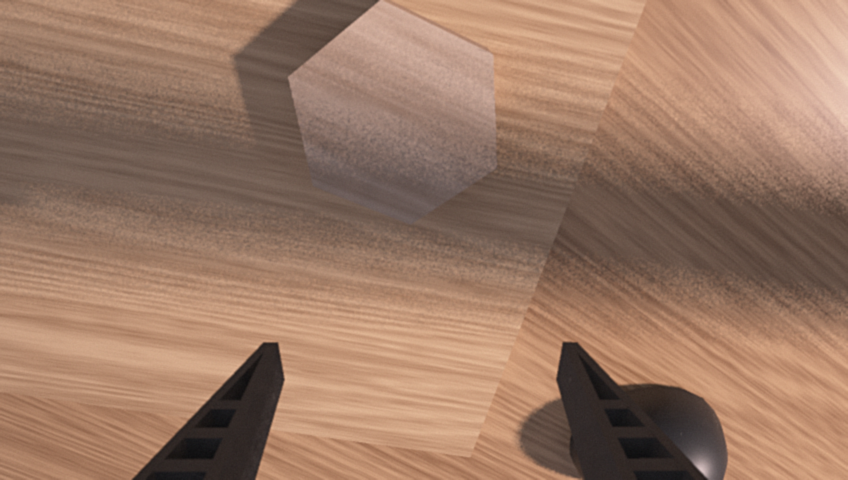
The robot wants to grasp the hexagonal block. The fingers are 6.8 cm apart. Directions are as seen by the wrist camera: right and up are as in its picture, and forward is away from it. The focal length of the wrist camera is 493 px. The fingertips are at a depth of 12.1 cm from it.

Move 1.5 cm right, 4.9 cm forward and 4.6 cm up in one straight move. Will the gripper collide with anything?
Yes.
